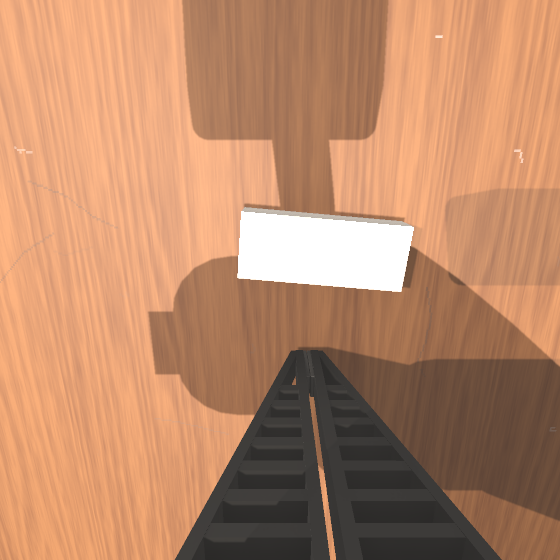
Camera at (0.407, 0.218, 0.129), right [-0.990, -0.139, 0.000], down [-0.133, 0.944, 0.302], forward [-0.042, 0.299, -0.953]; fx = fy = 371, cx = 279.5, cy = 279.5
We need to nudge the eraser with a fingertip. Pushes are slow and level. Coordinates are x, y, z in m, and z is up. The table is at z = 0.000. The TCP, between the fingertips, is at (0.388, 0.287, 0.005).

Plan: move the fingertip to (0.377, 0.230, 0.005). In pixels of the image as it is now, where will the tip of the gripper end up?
(366, 211)

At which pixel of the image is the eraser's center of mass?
(321, 249)

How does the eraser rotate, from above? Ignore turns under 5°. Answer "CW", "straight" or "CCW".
CCW

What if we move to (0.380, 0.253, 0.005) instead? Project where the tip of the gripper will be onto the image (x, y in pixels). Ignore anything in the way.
(344, 276)

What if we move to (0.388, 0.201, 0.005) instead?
(351, 114)

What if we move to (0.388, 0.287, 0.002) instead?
(306, 356)

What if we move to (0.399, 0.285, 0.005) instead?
(277, 351)
